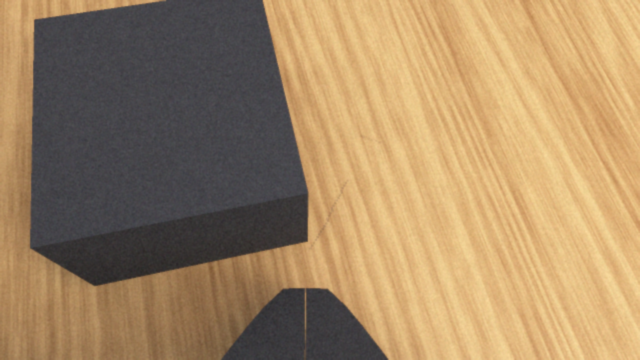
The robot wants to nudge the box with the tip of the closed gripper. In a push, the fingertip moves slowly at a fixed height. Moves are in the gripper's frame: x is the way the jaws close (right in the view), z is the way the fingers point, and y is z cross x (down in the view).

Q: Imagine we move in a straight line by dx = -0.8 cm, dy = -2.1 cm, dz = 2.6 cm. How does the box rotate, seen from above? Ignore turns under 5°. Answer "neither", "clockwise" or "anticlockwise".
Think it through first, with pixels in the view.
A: The push goes from (305, 294) to (280, 175).
In the view, it goes mostly up.
The center of mass is at (177, 135). Projected to the push's height, it's at (180, 142).
The push's line passes right of the center of mass.
Pushing up, right of the center of mass, turns it counterclockwise.
Answer: anticlockwise
